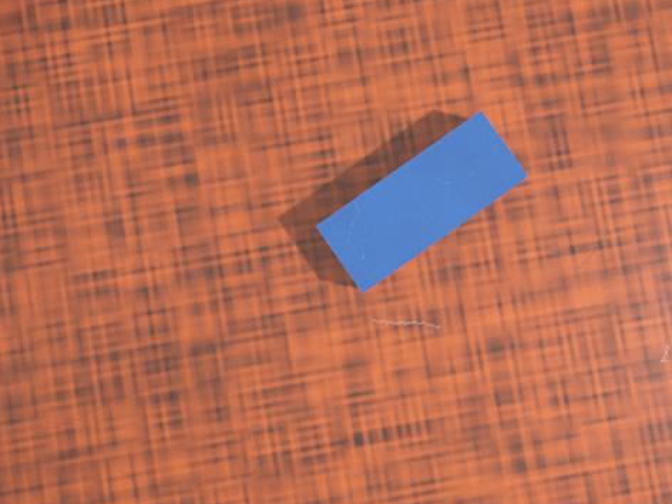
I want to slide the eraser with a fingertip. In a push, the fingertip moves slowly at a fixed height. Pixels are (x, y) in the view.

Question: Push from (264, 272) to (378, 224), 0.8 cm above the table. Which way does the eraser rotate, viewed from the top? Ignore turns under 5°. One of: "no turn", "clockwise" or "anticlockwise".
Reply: no turn

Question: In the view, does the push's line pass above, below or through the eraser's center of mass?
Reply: Through it

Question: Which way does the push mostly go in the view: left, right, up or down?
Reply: right
